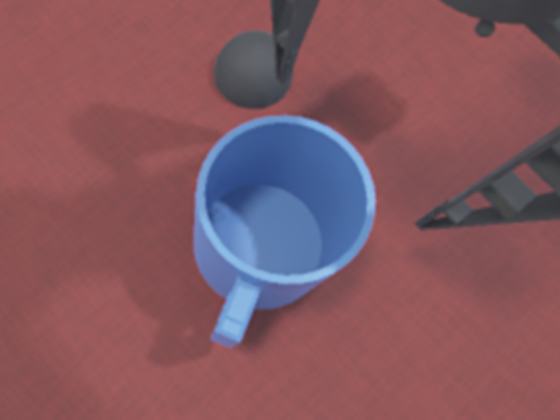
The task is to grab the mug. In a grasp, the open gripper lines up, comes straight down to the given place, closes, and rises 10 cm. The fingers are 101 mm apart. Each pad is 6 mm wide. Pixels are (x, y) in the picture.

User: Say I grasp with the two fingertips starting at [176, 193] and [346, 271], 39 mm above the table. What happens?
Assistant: It's held firmly, and lifts cleanly.
